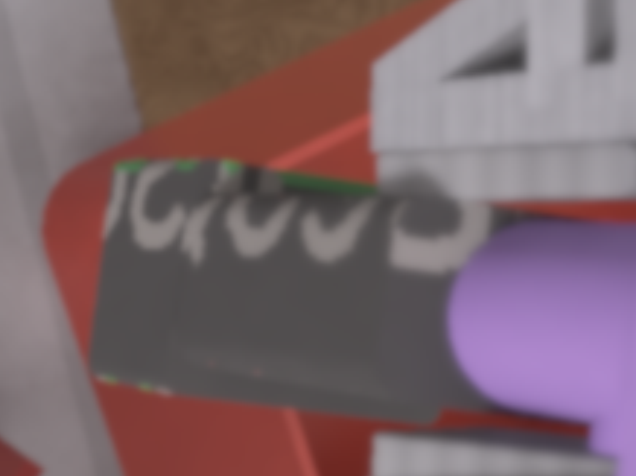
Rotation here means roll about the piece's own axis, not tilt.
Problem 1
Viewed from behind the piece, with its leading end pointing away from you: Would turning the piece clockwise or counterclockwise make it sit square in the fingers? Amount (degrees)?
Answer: 7 degrees counterclockwise
